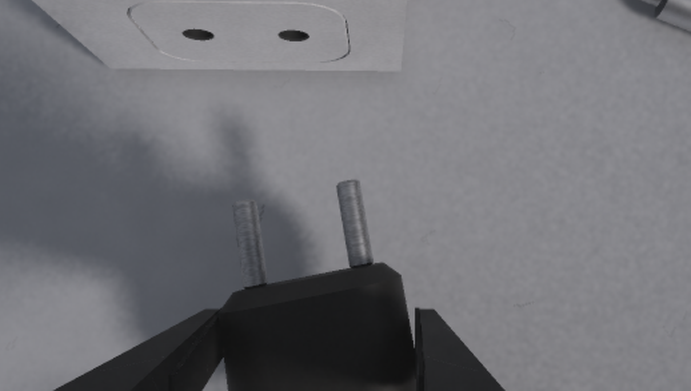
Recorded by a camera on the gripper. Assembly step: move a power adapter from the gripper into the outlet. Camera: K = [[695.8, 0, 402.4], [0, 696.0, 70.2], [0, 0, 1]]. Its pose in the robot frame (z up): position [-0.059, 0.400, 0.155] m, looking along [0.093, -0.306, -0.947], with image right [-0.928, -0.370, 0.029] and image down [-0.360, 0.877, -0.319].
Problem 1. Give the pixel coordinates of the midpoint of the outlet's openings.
[246, 35]
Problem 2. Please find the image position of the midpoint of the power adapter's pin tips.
[296, 190]
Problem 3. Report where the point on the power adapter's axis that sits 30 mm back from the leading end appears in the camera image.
[322, 364]
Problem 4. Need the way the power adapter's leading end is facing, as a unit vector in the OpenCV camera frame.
[-0.19, -0.96, 0.22]
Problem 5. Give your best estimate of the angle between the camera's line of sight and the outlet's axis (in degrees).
69 degrees
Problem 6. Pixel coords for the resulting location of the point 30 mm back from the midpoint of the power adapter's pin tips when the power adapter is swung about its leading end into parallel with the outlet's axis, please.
[287, 369]
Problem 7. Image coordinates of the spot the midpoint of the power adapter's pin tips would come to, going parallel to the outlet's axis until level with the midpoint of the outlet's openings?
[303, 29]
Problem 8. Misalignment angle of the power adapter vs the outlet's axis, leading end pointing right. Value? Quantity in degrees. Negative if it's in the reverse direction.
-12
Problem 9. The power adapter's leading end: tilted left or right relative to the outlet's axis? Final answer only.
Left
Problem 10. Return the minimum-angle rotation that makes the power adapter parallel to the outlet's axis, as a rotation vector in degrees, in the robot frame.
[5, 2, -11]
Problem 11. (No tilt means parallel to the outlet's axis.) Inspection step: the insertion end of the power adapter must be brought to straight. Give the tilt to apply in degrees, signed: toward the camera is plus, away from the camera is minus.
-3°
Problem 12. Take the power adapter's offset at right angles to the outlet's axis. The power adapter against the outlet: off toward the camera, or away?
toward the camera
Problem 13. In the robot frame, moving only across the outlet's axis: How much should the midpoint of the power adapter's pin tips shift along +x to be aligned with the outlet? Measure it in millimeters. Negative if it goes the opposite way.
11.0
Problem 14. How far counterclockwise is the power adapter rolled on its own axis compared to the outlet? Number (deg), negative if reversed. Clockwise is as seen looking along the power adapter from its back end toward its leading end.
2
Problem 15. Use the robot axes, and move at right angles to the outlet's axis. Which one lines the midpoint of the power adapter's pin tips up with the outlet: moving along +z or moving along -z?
-z
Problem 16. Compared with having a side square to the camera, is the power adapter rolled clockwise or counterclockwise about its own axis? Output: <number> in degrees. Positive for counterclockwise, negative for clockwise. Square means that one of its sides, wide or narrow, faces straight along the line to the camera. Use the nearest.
7
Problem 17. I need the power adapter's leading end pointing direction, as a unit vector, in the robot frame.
[0.54, -0.84, 0.09]
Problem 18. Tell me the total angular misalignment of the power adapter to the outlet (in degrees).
12 degrees
